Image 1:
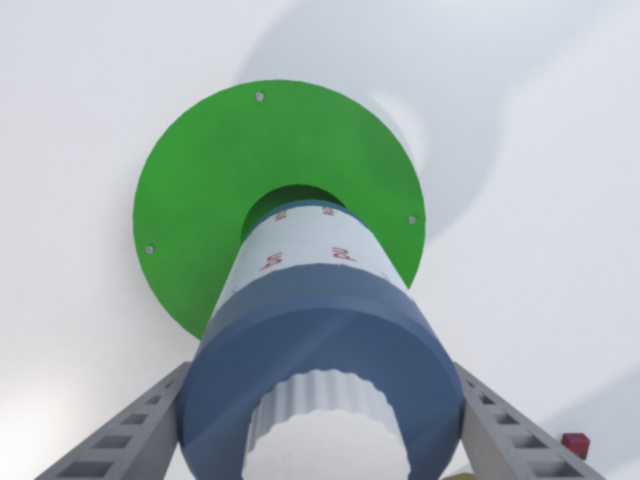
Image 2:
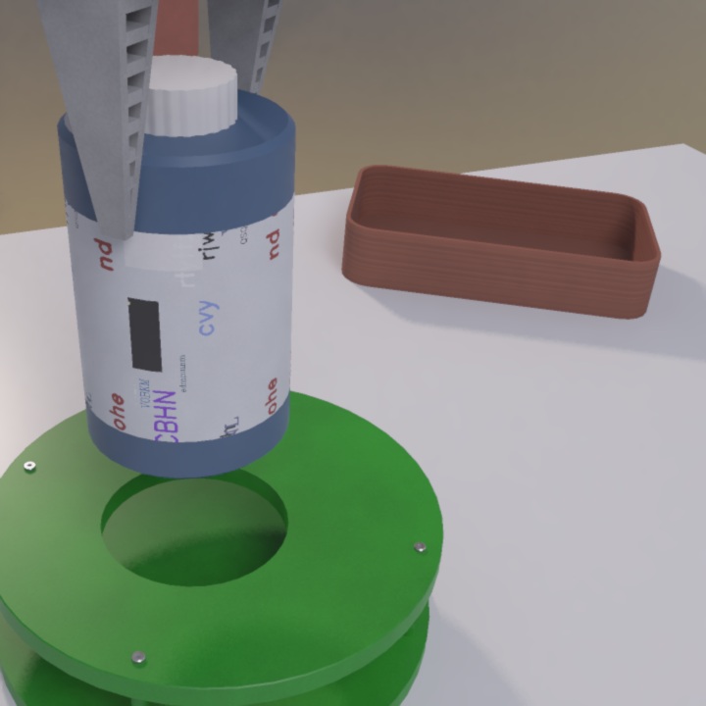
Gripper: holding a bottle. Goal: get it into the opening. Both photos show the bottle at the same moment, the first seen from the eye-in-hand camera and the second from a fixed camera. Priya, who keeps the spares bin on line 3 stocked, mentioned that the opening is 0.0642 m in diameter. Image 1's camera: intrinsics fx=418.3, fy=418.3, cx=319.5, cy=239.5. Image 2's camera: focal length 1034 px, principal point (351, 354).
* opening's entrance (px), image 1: (299, 242)
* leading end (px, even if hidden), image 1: (310, 268)
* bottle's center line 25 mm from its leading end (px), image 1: (312, 291)
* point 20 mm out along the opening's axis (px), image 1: (299, 253)
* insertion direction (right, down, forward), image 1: [-0.05, -0.25, 0.97]
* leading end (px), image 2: (189, 420)
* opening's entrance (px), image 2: (195, 519)
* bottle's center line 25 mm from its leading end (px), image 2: (187, 353)
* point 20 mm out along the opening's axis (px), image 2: (195, 474)
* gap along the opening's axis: 45.4 mm
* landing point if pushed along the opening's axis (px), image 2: (189, 528)
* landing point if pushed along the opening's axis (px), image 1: (308, 242)
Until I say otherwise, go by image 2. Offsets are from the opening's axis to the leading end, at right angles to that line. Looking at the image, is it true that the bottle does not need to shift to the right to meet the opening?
No
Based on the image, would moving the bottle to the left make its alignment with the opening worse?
Yes
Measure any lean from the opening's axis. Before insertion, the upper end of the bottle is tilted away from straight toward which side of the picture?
Left
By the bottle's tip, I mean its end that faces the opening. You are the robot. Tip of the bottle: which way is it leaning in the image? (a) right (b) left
a
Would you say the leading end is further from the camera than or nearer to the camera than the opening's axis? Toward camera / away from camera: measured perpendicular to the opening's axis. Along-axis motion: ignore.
nearer
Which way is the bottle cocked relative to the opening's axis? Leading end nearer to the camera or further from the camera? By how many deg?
nearer, 1 degree
